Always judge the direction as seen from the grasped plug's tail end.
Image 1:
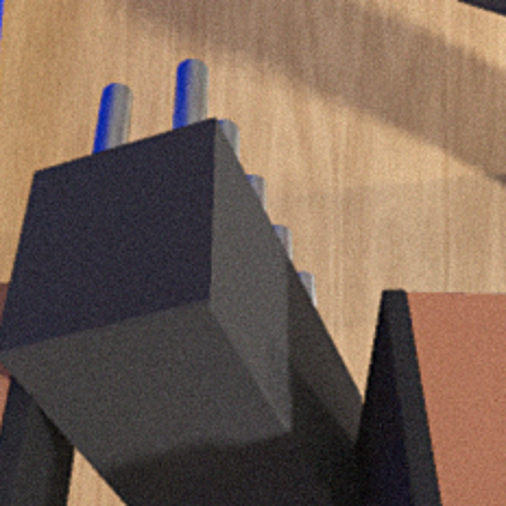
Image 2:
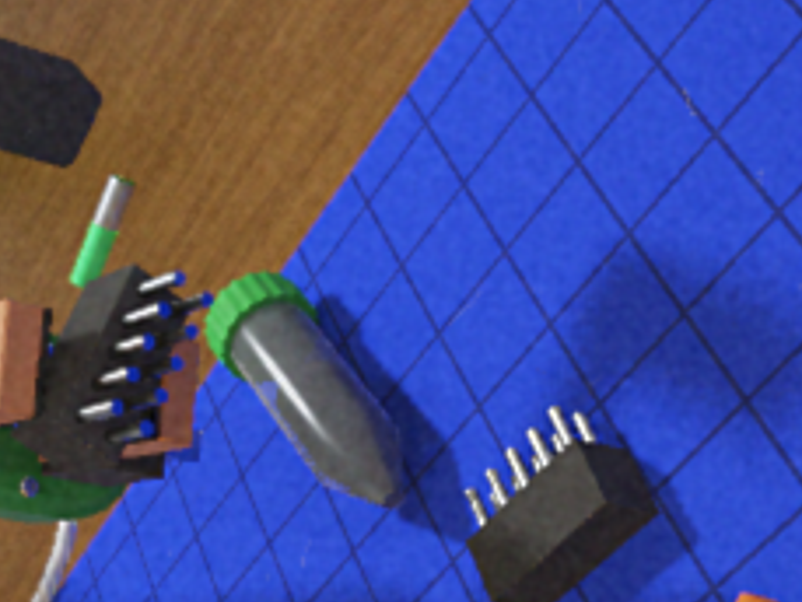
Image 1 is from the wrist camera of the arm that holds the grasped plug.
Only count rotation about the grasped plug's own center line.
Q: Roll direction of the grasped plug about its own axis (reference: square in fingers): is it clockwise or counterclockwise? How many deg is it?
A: counterclockwise, 23 deg

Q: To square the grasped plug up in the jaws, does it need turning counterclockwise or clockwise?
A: clockwise
